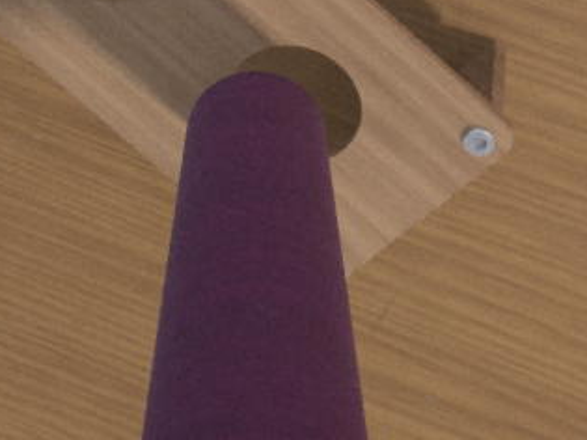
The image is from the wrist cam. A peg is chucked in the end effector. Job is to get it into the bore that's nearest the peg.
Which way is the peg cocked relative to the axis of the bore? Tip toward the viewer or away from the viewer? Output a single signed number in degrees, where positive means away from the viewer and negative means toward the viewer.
11.6
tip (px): (255,135)
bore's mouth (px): (294,105)
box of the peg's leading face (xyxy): [186, 71, 324, 197]
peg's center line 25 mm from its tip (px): (255,204)
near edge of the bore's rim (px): (316,50)
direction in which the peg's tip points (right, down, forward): [0.01, -0.30, 0.95]
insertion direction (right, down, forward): [0.23, -0.42, 0.88]
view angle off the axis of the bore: 32.7°
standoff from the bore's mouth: 12.0 mm
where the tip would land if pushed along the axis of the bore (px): (269,101)
